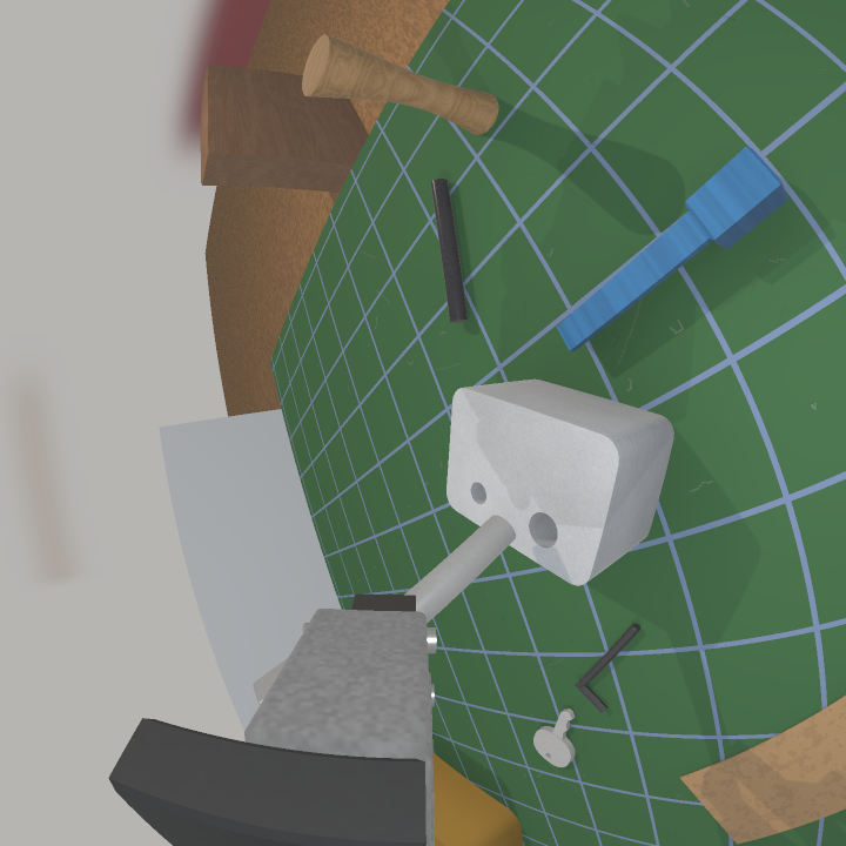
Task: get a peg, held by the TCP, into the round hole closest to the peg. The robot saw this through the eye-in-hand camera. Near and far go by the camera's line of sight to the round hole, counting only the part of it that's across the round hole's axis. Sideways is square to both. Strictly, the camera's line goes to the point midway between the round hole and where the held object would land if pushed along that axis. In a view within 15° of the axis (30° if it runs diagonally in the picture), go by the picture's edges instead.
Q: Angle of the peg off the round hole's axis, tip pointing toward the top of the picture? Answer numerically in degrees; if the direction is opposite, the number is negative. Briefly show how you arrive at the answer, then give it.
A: Tip at [502, 528]
30 mm back along its center line: [429, 597]
If it were straight, that would be at [417, 561]
The difference has a component of 37.2 px toward the bottom of the picture
At about 3.83 px/mm, that's 37.2 / 3.83 = 9.7 mm
Its tail end leans asin(9.7 / 30) = 19° that way, so its tip points toward the top of the picture
Final answer: 19
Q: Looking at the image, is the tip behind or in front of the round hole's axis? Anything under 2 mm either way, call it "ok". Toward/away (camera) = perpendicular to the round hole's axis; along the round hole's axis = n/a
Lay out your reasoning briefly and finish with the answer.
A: Tip at [502, 528], round hole at [543, 530]
Gap along the axis ≈ 9.5 mm
Pushed straight in, it lands at [524, 518]
Its miss has a component of 12.1 px away from the viewer
Scale that way ≈ 2.34 px/mm
Offset = 12.1 / 2.34 = 5.2 mm
Final answer: behind
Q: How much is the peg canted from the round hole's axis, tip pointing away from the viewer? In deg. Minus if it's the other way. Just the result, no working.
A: -12
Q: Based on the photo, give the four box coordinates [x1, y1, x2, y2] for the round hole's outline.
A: [529, 512, 557, 547]
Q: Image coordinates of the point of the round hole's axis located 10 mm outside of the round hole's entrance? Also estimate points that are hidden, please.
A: [520, 541]
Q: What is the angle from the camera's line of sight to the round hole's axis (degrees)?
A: 45°
